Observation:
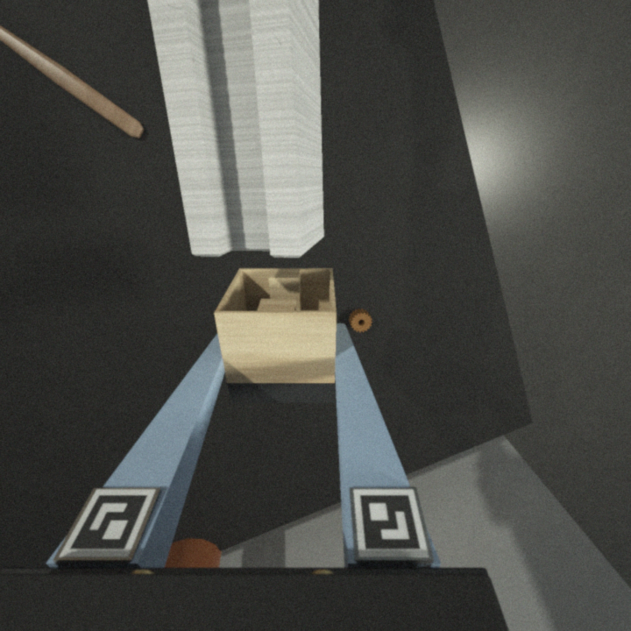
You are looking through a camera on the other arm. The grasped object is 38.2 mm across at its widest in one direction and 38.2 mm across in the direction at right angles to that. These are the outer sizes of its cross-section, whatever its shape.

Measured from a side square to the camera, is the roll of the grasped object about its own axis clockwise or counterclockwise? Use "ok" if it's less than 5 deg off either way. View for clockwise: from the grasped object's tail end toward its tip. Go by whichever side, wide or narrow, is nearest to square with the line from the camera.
clockwise
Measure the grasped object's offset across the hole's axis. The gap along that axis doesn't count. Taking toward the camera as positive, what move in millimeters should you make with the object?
-6 mm
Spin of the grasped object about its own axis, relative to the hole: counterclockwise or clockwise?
clockwise
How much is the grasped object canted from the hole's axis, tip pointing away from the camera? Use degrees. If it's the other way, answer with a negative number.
-7
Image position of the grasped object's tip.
(265, 246)
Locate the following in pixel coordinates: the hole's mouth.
(281, 287)
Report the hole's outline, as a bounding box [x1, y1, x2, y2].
[221, 269, 331, 311]
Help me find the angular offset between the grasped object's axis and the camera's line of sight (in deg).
80
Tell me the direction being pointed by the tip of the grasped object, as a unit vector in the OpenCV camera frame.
[0.03, 0.92, 0.39]
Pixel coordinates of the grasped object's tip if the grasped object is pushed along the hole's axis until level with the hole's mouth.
(269, 294)
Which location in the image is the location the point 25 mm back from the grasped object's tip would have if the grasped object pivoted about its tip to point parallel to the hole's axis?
(258, 175)
